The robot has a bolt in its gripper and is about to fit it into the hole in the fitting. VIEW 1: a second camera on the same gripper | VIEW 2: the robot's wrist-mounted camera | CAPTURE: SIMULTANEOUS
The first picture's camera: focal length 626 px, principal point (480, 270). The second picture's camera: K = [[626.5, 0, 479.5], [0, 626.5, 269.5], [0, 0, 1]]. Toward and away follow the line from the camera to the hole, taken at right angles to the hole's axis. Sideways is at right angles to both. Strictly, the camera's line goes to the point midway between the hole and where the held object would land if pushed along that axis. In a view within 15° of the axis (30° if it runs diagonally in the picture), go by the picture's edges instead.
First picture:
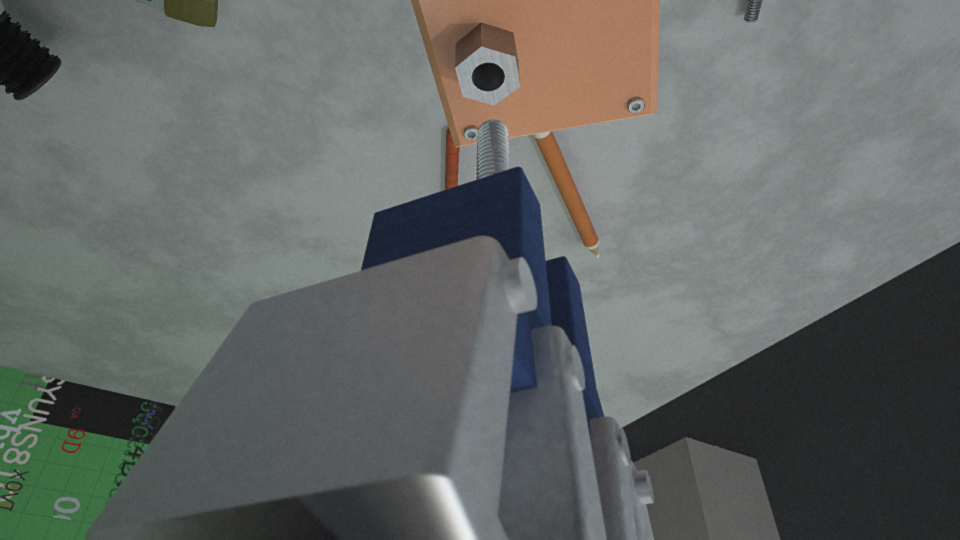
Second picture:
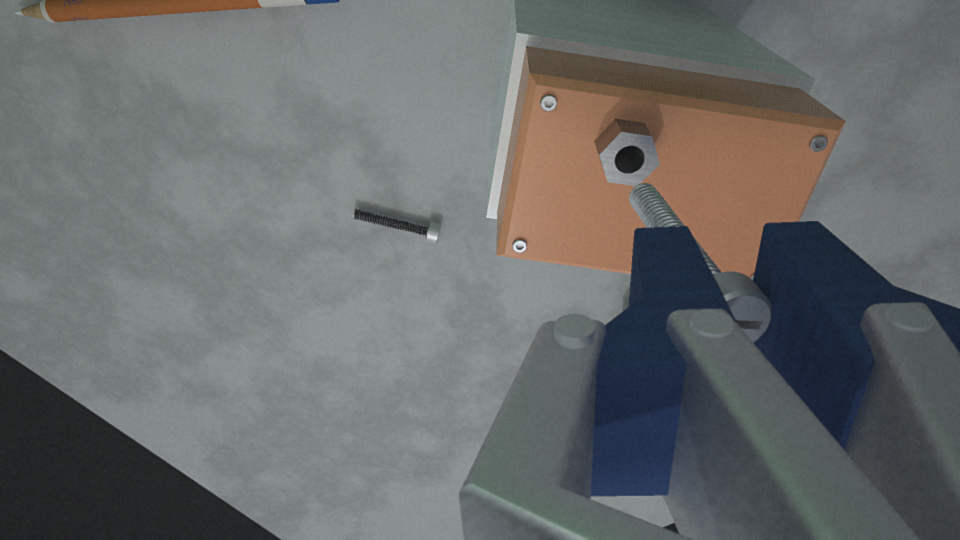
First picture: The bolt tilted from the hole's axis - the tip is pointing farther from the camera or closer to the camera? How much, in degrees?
Farther, 7 degrees

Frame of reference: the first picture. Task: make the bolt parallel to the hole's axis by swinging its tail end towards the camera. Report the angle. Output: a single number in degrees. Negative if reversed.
-7

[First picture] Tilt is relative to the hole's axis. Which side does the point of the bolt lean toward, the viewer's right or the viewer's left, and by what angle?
The viewer's right, 2°

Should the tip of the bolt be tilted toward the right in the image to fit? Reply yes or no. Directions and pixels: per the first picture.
no

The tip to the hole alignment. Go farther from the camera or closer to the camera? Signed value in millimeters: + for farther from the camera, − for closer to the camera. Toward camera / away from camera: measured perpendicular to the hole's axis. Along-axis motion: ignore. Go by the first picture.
0
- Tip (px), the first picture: (493, 132)
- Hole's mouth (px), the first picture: (488, 77)
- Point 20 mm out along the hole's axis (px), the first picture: (490, 139)
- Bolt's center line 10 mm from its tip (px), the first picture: (492, 162)
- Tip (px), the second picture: (642, 195)
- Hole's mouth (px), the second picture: (629, 159)
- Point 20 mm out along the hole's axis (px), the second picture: (646, 197)
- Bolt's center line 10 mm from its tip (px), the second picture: (658, 217)
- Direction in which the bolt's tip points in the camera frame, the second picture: [-0.10, -0.53, 0.84]
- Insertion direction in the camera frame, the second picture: [0.03, -0.53, 0.85]
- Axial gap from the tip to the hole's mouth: 18 mm
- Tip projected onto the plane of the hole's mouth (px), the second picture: (627, 162)
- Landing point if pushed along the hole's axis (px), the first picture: (491, 77)
